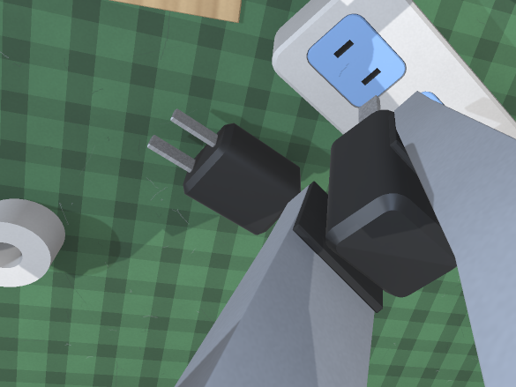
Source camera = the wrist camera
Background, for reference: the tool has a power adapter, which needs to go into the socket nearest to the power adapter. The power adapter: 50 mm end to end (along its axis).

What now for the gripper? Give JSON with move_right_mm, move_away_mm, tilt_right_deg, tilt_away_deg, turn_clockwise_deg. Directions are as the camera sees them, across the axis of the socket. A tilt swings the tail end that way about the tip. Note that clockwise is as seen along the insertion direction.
{"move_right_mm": -2.7, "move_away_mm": -8.5, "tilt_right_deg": 7, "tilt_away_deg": -4, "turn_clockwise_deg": 0}
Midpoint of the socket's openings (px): (357,63)
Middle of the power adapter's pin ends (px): (384,117)
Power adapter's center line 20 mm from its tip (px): (388,161)
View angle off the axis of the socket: 22.4°
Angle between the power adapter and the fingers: 19.4°
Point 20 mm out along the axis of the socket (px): (365,90)
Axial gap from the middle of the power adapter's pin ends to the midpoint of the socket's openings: 22 mm
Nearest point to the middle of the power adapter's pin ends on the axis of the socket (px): (366,93)
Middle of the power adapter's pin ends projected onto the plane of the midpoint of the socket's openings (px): (373,84)
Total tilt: 7.6°
